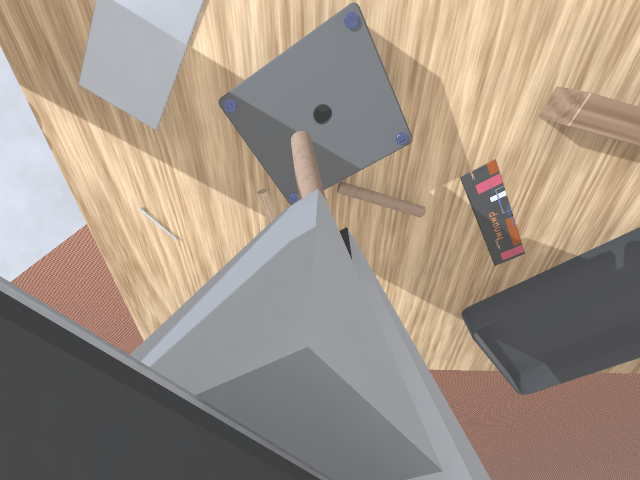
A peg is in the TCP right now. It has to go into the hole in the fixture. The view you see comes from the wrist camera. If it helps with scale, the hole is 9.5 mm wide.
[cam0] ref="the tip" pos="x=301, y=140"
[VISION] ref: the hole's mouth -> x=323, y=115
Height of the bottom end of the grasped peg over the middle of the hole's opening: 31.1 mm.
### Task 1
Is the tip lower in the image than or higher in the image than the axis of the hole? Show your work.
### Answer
Tip at x=301, y=140, hole at x=323, y=115
Gap along the axis ≈ 31.1 mm
Pushed straight in, it lands at x=304, y=123
Its miss has a component of 9.0 px toward the bottom of the picture
Scale that way ≈ 2.04 px/mm
Offset = 9.0 / 2.04 = 4.4 mm
Final answer: Lower
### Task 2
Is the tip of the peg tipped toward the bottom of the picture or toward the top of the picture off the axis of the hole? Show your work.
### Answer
Tip at x=301, y=140
30 mm back along its center line: x=308, y=178
If it were straight, that would be at x=295, y=163
The difference has a component of 15.6 px toward the bottom of the picture
At about 2.69 px/mm, that's 15.6 / 2.69 = 5.8 mm
Its tail end leans asin(5.8 / 30) = 11° that way, so its tip points toward the top of the picture
Final answer: Up
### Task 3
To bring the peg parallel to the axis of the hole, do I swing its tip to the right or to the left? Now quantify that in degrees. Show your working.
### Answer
Tip at x=301, y=140
30 mm back along its center line: x=308, y=178
If it were straight, that would be at x=295, y=163
The difference has a component of 11.8 px to the right
At about 2.79 px/mm, that's 11.8 / 2.79 = 4.2 mm
Its tail end leans asin(4.2 / 30) = 8° that way, so its tip points to the left
Final answer: Right, 8 degrees
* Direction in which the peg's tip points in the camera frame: [-0.13, -0.70, 0.70]
